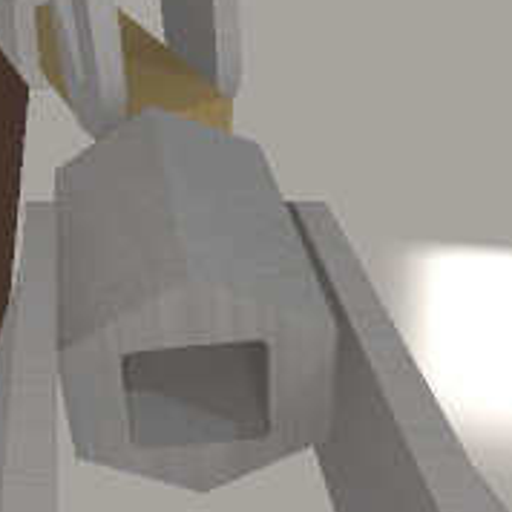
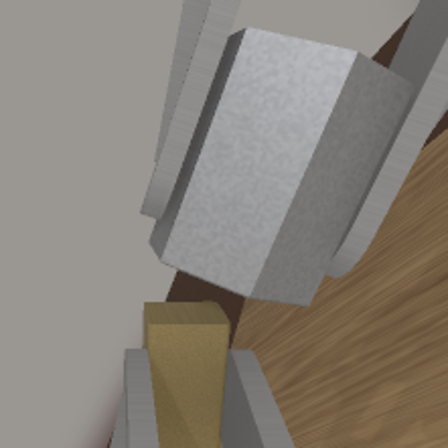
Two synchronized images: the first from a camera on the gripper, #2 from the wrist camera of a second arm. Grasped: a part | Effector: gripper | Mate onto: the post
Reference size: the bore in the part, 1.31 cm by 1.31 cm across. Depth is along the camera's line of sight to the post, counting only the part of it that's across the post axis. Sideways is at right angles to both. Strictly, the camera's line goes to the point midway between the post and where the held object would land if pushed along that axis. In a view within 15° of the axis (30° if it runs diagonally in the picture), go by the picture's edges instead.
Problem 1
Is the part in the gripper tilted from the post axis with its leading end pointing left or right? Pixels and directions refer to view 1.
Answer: right
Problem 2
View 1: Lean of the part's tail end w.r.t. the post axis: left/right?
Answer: left
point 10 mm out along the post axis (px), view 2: (187, 251)
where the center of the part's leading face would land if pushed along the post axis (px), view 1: (141, 182)
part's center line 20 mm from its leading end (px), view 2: (275, 149)
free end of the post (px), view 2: (184, 312)
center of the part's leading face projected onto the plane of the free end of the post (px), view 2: (221, 307)
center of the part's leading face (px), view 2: (223, 273)
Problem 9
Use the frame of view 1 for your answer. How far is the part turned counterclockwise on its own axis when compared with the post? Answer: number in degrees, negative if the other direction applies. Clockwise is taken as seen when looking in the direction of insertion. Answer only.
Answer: 3.5
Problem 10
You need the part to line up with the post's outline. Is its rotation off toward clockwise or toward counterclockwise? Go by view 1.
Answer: It's off toward counterclockwise.
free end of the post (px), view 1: (186, 152)
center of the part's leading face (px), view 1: (159, 204)
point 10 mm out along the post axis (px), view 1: (223, 190)
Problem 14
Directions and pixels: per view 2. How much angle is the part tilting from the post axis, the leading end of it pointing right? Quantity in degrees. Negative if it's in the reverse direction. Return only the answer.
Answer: -17.9
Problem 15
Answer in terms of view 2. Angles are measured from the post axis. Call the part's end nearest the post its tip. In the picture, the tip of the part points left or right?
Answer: left
